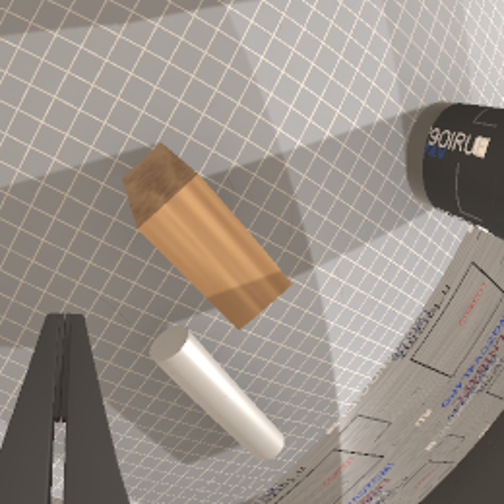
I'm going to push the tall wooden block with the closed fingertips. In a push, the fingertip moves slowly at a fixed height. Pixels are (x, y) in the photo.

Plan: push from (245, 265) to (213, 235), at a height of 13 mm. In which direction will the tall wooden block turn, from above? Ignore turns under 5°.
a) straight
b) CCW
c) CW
a
